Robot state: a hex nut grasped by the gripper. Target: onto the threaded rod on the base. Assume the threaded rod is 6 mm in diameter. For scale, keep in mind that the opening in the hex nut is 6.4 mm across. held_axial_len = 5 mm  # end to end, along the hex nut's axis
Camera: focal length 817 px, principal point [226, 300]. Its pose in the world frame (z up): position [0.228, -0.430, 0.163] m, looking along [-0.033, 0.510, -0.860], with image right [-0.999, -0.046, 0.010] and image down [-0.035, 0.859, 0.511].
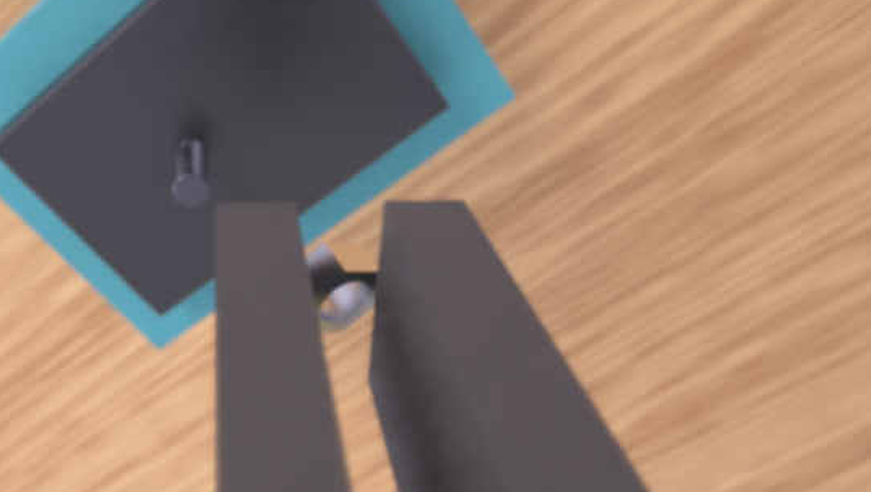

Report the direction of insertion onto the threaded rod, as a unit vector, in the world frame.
[0.00, 0.00, -1.00]
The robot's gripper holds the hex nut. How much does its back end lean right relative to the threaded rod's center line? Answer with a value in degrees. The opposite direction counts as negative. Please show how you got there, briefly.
Leading end at [322, 272]
10 mm back along its center line: [366, 333]
If it were straight, that would be at [332, 318]
The difference has a component of 35.7 px right
At about 9.26 px/mm, that's 35.7 / 9.26 = 3.9 mm
Its back end leans asin(3.9 / 10) = 23° that way, so its leading end points left
Answer: 23
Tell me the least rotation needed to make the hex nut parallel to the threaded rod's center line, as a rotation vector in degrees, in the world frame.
[16, 25, 0]
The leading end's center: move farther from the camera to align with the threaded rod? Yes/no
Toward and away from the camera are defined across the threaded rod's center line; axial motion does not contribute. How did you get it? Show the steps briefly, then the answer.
Leading end at [322, 272], threaded rod at [190, 191]
Gap along the axis ≈ 40.8 mm
Pushed straight on, it lands at [294, 149]
Its miss has a component of 33.9 px closer to the camera
Scale that way ≈ 5.79 px/mm
Offset = 33.9 / 5.79 = 5.9 mm
Answer: yes
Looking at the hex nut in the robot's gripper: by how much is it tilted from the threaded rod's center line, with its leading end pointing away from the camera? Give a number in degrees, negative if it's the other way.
-20
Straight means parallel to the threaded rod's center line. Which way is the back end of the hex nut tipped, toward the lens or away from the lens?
Away from the lens
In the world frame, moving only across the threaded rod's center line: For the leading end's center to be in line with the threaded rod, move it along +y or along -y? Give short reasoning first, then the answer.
Move right ≈ -17.2 mm, along [-0.99, -0.12, 0.00]
Move farther from the camera ≈ 5.8 mm, along [-0.12, 0.99, 0.00]
y: -17.2 × -0.12 + 5.8 × 0.99 = 7.8 mm
Answer: +y
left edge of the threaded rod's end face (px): [172, 192]
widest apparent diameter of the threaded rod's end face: 35 px
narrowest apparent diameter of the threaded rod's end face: 32 px
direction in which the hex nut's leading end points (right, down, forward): [-0.42, -0.68, 0.60]
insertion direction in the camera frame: [-0.01, -0.51, 0.86]
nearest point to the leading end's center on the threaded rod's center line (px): [181, 324]
